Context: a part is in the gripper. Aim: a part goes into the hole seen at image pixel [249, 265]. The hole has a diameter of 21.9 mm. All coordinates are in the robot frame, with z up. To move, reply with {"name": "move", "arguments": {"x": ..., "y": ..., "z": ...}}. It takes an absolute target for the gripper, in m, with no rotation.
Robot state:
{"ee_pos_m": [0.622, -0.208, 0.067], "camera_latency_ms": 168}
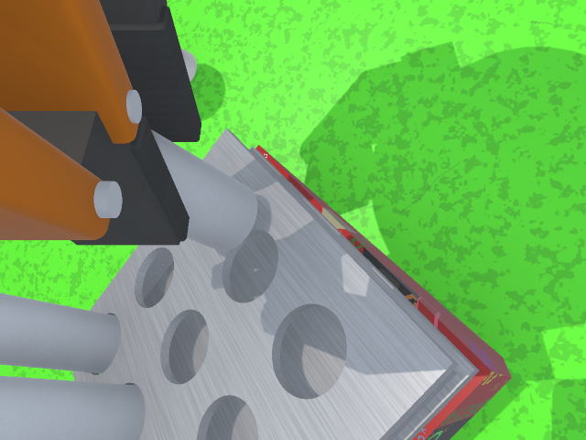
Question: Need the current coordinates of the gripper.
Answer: [0.622, -0.208, 0.067]
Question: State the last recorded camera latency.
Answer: 168 ms
